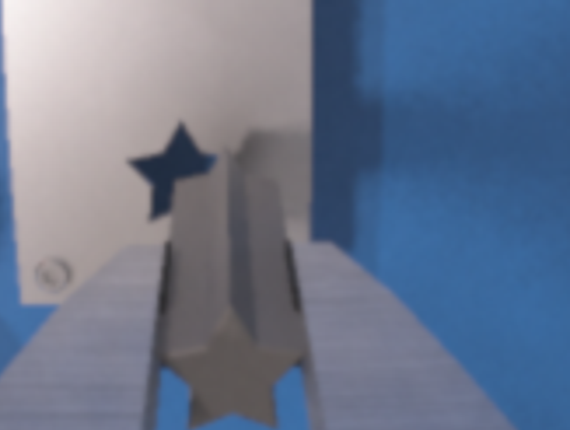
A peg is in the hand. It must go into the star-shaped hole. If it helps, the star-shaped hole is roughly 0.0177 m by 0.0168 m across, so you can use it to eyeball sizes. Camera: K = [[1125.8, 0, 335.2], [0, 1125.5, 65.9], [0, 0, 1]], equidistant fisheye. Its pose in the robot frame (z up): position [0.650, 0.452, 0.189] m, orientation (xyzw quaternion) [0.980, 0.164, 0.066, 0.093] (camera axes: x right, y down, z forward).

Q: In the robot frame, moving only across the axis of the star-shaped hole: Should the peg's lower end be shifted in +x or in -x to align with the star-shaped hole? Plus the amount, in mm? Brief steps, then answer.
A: Move right ≈ -6.8 mm, along [0.96, 0.27, 0.00]
Move away from the camera ≈ 0.0 mm, along [0.27, -0.96, 0.00]
x: -6.8 × 0.96 + 0.0 × 0.27 = -6.5 mm
Final answer: 6.5 mm -x
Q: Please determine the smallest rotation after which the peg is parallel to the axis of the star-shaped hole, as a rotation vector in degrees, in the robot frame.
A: [0, 0, 0]
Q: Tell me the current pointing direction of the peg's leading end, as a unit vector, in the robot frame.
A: [0.00, 0.00, -1.00]
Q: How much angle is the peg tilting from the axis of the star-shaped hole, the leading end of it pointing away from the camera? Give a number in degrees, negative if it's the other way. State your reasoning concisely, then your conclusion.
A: If it were straight, the peg would be seen about 18° from end-on
It's seen about 18° from end-on
Its tail end leans 18 - 18 = 0°
Final answer: 0
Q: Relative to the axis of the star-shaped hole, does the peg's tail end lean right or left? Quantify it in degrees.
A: 0°
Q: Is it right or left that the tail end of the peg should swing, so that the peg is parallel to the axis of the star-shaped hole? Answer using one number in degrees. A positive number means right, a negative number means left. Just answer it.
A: 0
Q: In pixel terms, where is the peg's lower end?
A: (226, 195)
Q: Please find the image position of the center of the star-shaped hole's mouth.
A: (182, 177)
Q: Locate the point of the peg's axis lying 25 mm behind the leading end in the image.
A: (228, 257)
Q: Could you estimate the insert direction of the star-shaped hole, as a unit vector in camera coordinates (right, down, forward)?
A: [-0.10, -0.20, 0.97]
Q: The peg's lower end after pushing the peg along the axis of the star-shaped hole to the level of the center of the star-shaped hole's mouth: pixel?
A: (226, 179)
